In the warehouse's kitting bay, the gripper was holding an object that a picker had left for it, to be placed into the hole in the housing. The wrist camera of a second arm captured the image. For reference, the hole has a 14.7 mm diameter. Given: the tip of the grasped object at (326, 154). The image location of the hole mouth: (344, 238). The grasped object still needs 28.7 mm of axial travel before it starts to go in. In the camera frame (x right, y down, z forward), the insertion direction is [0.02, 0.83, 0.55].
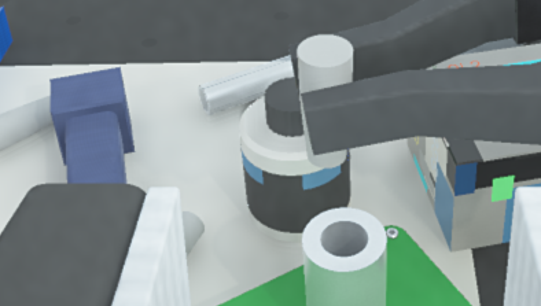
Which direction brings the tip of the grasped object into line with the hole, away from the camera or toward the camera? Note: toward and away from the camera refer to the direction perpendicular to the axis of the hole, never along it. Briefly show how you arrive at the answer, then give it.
Lower end at (326, 154), hole at (344, 238)
Gap along the axis ≈ 28.7 mm
Pushed straight in, it lands at (329, 224)
Its miss has a component of 14.6 px away from the camera
Scale that way ≈ 2.45 px/mm
Offset = 14.6 / 2.45 = 6.0 mm
Answer: toward
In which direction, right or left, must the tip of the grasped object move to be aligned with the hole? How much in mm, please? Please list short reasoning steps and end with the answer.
Lower end at (326, 154), hole at (344, 238)
Gap along the axis ≈ 28.7 mm
Pushed straight in, it lands at (329, 224)
Its miss has a component of 14.1 px left
Scale that way ≈ 3.27 px/mm
Offset = 14.1 / 3.27 = 4.3 mm
Answer: right, 4.3 mm
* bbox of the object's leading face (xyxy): [307, 141, 346, 168]
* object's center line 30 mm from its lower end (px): (325, 72)
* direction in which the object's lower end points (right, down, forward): [0.00, 0.84, 0.55]
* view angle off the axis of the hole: 43°
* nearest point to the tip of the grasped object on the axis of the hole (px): (342, 168)
